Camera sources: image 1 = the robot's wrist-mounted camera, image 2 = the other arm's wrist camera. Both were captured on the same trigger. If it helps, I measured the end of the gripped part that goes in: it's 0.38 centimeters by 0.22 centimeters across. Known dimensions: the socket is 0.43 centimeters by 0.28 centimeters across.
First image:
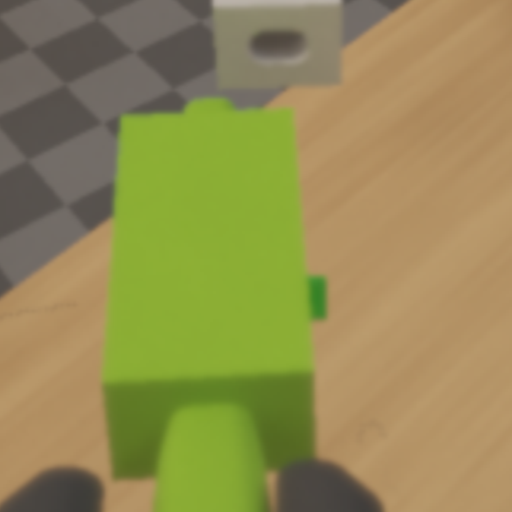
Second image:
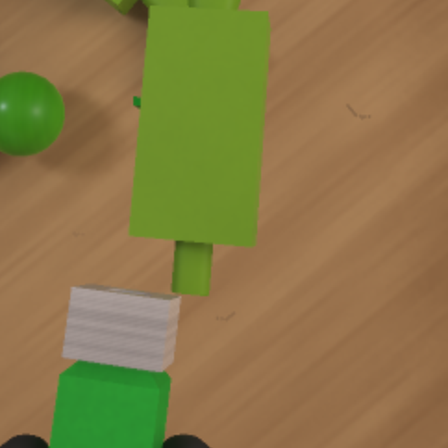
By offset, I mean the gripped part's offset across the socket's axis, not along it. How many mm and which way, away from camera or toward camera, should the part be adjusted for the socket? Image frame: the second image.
5 mm toward the camera.

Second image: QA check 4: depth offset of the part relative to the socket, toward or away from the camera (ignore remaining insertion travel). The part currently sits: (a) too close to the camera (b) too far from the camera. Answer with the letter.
b

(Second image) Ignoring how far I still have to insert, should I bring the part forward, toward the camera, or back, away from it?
I should bring it forward.

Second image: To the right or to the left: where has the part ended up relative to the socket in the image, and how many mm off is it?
To the right, 6 mm

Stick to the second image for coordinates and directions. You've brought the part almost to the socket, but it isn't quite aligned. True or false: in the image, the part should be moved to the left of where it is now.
True

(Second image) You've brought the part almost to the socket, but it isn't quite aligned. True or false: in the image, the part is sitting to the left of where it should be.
False

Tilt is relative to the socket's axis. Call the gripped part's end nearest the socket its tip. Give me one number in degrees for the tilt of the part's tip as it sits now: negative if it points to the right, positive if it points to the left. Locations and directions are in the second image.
-2°
